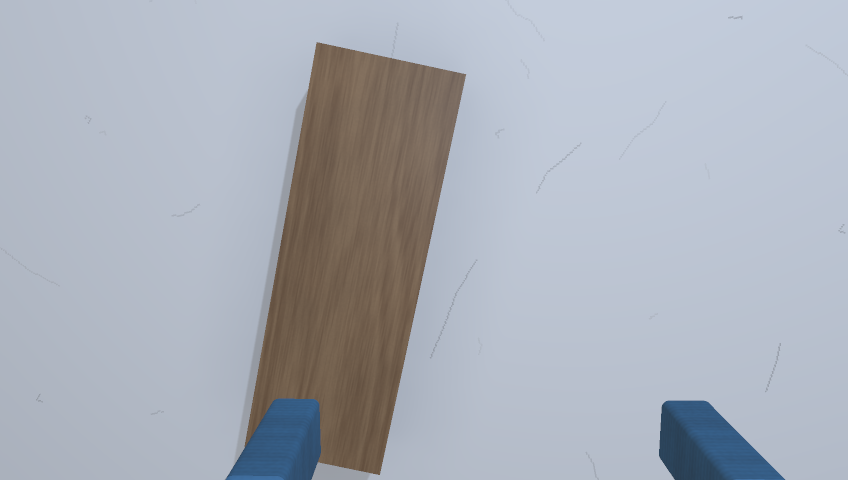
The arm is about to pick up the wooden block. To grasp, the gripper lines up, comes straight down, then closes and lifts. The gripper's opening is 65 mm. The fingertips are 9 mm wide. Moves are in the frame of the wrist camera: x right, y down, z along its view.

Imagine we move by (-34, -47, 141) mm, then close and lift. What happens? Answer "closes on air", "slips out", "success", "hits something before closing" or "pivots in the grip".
success

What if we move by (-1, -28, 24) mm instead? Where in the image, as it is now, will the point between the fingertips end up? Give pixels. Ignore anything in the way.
(474, 277)

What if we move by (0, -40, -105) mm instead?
(770, 134)

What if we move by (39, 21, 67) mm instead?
(601, 436)

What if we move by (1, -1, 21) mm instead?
(484, 399)

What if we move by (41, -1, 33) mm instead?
(647, 388)

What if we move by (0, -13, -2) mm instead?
(490, 360)

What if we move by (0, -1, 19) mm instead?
(479, 400)
